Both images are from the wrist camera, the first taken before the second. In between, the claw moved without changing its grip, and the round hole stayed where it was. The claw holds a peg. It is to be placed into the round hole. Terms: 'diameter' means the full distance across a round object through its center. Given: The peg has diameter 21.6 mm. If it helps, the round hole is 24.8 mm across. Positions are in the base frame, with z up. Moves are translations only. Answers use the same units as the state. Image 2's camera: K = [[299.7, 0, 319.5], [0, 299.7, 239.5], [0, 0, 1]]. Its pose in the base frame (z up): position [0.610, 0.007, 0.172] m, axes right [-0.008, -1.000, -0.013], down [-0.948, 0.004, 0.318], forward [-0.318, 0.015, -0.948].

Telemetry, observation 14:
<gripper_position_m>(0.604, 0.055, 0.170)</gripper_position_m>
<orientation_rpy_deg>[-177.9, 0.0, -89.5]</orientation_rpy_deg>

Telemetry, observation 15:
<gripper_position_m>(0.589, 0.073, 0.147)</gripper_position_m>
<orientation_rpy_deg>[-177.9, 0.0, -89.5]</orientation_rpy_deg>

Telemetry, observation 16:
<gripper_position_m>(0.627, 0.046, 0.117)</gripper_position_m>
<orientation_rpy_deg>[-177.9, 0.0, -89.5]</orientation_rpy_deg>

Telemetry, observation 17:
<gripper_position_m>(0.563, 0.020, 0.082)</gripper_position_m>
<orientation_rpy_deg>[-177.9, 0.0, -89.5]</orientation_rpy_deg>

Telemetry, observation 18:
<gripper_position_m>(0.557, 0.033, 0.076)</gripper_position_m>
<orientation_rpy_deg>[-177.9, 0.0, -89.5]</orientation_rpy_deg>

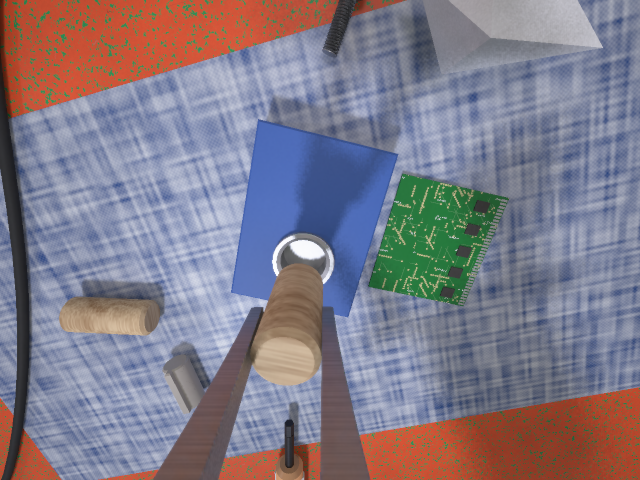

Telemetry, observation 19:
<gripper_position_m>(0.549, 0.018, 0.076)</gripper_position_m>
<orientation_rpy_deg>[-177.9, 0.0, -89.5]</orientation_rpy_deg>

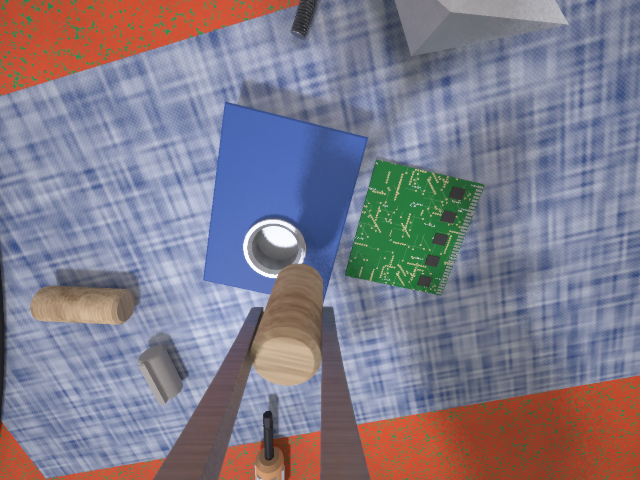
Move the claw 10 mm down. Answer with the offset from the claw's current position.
(0.000, 0.000, -0.010)

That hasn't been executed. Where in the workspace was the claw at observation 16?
(0.627, 0.046, 0.117)
